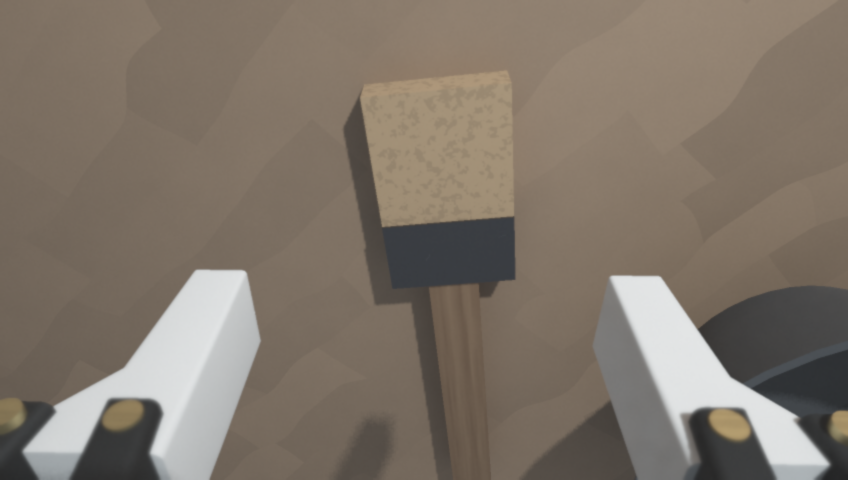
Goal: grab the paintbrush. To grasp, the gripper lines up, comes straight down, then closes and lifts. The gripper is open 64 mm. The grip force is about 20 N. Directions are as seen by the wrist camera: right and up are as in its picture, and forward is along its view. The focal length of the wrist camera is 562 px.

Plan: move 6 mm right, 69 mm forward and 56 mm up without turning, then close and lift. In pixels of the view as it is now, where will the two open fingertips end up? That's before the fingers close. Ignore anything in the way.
(341, 100) and (549, 103)

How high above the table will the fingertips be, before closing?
5 mm

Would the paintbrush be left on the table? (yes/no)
no

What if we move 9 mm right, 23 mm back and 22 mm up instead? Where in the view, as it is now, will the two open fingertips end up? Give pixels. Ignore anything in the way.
(268, 172) and (714, 178)

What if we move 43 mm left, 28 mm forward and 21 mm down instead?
(105, 384) and (377, 388)

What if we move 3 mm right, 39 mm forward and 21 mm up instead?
(311, 208) and (563, 211)

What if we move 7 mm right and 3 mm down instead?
(292, 324) and (638, 329)

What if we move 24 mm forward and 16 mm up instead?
(285, 225) and (567, 228)

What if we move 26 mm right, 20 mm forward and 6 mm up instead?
(397, 272) and (688, 276)

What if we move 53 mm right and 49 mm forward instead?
(502, 286) and (737, 289)

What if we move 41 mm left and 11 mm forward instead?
(72, 301) and (384, 306)
